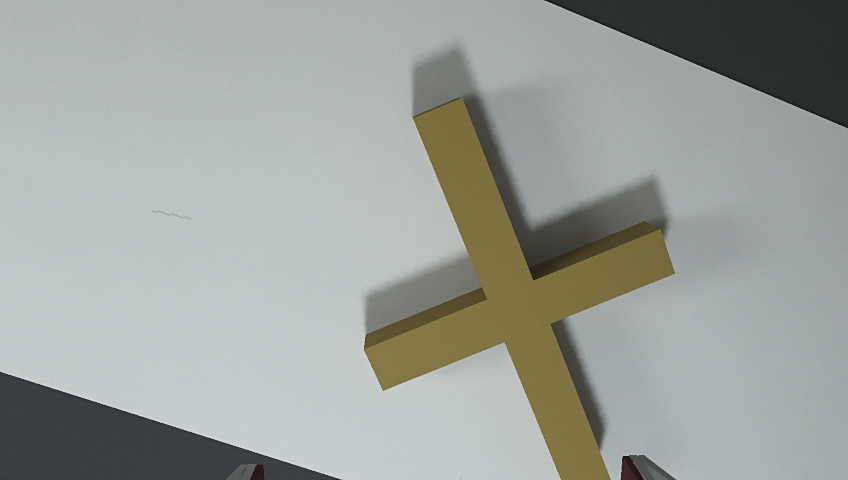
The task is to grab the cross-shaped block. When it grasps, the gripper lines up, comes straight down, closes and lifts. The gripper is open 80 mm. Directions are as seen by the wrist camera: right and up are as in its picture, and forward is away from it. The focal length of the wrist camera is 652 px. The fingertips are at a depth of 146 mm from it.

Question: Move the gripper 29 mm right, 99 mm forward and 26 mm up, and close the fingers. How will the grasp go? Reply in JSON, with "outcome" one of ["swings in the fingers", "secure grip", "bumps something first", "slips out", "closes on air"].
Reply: {"outcome": "secure grip"}

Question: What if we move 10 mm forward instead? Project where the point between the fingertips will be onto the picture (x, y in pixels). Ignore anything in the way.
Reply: (443, 458)

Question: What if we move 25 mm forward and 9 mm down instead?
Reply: (441, 472)

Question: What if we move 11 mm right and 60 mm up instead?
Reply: (495, 206)

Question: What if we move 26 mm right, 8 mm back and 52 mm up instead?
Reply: (570, 240)

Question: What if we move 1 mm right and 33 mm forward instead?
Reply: (442, 430)
